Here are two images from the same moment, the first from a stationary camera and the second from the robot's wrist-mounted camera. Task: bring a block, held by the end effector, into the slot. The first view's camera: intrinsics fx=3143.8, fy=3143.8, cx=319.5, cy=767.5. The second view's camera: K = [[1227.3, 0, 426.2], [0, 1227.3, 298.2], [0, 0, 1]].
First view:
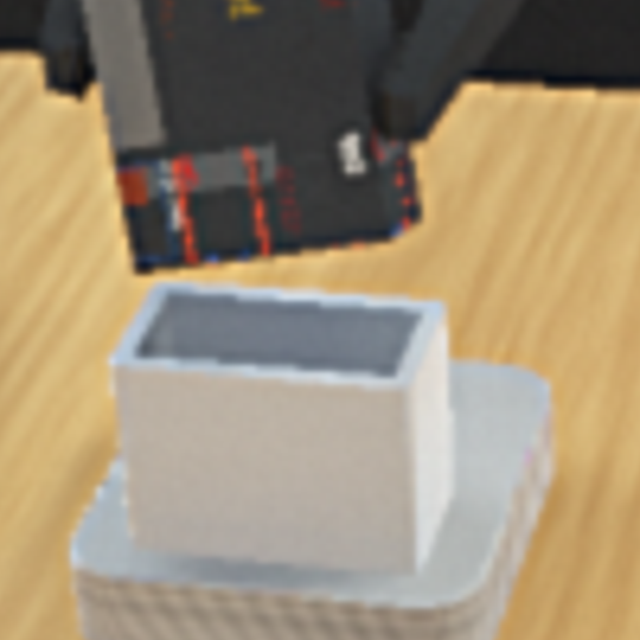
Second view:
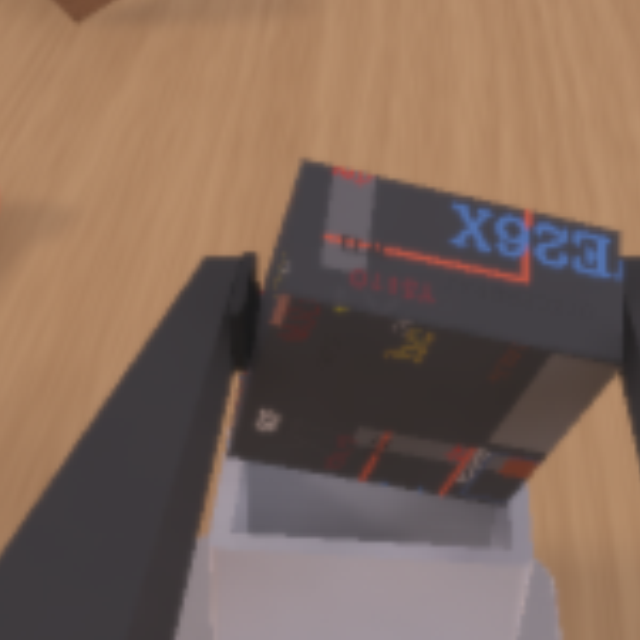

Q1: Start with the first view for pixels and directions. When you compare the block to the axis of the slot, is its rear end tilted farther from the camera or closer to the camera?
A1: farther
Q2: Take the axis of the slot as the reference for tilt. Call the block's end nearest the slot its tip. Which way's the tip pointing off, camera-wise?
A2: Toward the camera.
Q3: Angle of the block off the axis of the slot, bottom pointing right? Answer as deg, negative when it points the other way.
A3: 5.6
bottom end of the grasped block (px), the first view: (279,248)
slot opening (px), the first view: (279,333)
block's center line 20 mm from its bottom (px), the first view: (259,133)
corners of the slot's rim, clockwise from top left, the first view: (168,290), (424,310), (394,377), (131,356)
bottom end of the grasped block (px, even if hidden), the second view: (373,423)
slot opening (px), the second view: (375,490)
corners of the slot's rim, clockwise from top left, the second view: (247,434), (506,451), (512,549), (230,533)
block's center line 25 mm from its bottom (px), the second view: (413,350)
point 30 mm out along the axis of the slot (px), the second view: (385,362)
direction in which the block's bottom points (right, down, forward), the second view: [-0.27, 0.52, 0.81]
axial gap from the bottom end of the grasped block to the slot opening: 16.7 mm
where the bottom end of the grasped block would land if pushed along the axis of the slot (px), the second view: (368,491)
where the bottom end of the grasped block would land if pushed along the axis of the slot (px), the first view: (285,332)
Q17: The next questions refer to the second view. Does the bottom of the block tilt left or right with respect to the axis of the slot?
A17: left
